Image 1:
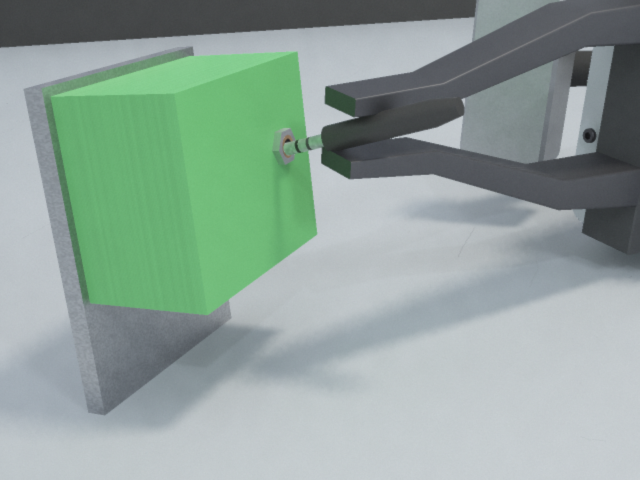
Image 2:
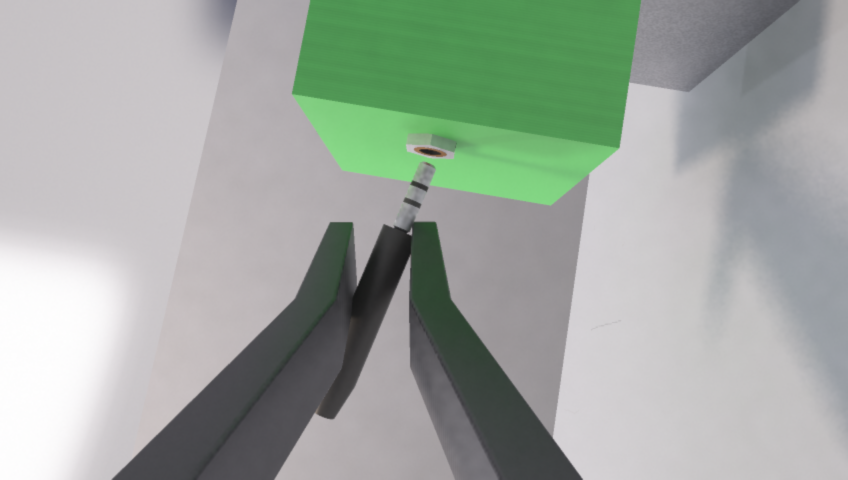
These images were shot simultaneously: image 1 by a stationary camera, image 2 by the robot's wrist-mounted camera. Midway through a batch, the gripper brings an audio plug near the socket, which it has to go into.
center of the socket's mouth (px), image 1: [287, 146]
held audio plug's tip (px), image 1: [286, 149]
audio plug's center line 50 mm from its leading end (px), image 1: [452, 108]
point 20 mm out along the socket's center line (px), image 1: [354, 146]
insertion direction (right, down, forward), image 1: [-0.89, -0.05, 0.45]
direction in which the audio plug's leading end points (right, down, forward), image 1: [-0.81, 0.14, 0.57]
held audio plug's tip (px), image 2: [428, 163]
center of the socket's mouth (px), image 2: [430, 151]
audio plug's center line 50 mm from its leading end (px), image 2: [327, 404]
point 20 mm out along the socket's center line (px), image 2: [411, 257]
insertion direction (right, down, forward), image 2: [0.17, -0.98, 0.09]
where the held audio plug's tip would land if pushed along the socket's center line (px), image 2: [430, 156]
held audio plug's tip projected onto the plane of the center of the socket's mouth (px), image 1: [281, 149]
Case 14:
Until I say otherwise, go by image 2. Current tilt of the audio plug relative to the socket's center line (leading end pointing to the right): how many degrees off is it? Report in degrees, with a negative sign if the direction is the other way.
13
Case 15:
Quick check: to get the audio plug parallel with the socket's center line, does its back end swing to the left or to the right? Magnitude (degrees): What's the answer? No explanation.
right, 13 degrees
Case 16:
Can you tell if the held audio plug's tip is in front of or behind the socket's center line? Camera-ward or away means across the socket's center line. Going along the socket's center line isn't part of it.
behind
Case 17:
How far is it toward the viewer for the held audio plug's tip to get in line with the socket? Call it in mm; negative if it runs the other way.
3.8
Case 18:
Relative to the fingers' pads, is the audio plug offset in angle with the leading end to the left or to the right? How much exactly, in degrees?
right, 23 degrees
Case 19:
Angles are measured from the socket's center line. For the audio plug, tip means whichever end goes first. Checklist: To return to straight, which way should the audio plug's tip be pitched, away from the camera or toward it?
The tip should be pitched 5° away from the camera.
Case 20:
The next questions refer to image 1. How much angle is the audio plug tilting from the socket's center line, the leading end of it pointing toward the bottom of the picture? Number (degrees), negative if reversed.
12
